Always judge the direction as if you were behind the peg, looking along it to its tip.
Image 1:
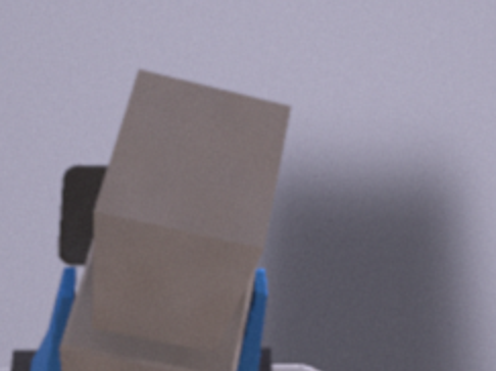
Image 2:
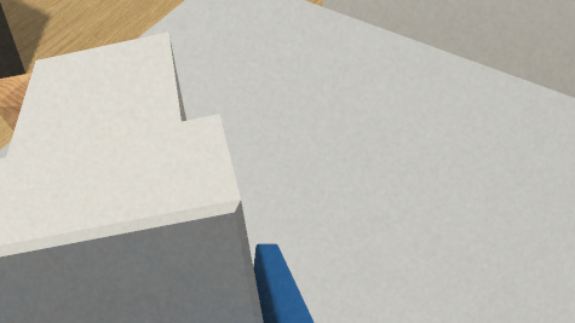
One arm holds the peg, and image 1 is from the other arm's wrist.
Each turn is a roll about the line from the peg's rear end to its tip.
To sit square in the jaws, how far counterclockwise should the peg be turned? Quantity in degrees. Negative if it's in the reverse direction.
-12
